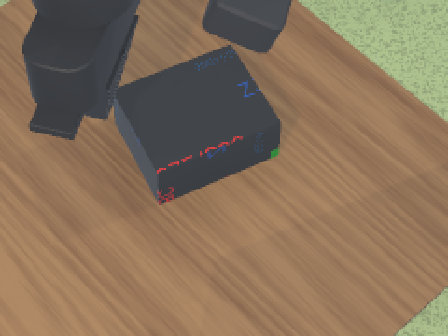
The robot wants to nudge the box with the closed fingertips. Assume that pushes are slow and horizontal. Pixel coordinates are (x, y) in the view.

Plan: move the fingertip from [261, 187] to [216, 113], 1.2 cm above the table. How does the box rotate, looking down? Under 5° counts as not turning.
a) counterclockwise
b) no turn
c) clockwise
a
